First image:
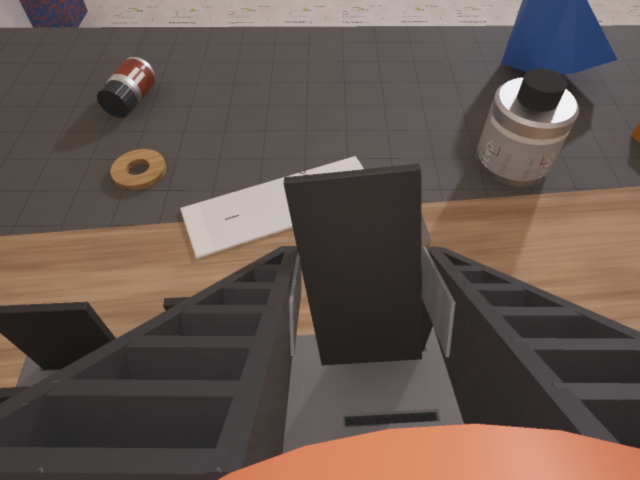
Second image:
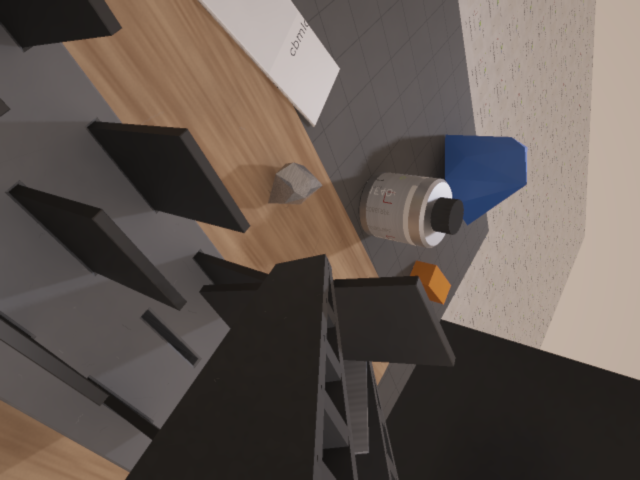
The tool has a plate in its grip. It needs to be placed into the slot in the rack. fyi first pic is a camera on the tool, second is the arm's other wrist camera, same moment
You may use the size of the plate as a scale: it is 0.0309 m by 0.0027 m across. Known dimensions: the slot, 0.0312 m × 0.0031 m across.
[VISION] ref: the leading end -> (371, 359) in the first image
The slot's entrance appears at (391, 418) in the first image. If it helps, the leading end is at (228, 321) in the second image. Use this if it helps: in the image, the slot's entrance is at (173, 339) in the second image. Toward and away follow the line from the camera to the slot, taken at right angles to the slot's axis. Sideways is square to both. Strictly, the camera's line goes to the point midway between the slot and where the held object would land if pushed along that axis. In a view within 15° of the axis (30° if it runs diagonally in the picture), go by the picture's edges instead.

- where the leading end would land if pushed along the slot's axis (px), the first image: (366, 387)
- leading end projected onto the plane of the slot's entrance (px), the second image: (182, 301)
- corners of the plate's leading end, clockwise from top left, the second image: (203, 285), (255, 347), (252, 354), (198, 292)

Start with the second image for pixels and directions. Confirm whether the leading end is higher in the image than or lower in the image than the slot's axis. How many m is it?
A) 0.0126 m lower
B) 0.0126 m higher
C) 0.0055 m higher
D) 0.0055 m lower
B

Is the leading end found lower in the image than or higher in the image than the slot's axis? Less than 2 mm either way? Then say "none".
higher
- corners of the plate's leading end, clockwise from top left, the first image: (322, 358), (421, 352), (422, 359), (321, 365)
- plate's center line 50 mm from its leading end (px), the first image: (357, 230)

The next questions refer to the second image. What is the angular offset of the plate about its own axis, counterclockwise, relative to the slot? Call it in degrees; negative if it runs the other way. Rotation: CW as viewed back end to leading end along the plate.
-3

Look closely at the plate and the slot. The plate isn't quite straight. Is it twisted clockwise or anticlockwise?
clockwise
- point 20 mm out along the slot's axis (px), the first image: (398, 397)

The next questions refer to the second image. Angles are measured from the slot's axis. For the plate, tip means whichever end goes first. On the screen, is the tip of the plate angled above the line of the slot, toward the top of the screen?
No
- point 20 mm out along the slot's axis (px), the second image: (210, 359)
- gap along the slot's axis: 0.0235 m
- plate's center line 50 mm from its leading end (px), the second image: (374, 323)

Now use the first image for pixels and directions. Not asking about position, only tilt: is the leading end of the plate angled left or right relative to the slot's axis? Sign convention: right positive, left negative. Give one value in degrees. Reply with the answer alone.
11

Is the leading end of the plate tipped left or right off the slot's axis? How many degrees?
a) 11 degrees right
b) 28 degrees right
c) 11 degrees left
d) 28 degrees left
a
